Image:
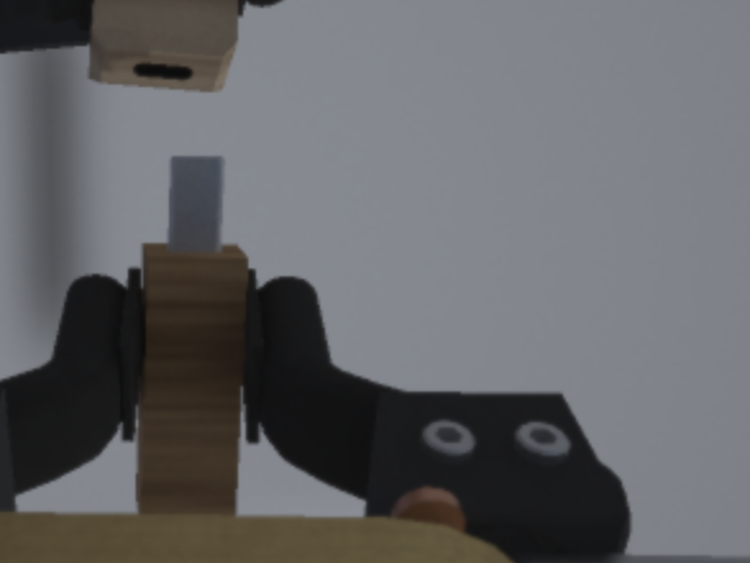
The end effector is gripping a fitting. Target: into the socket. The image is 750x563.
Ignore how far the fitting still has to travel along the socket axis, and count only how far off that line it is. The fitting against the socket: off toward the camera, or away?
away
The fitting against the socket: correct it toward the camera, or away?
toward the camera
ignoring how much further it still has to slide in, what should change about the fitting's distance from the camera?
make it closer
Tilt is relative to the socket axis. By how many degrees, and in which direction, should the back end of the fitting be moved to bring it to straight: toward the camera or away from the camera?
35°, toward the camera
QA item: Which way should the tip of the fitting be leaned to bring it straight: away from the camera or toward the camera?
The tip should be leaned 35° away from the camera.
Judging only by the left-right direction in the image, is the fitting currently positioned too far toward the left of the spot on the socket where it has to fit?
No
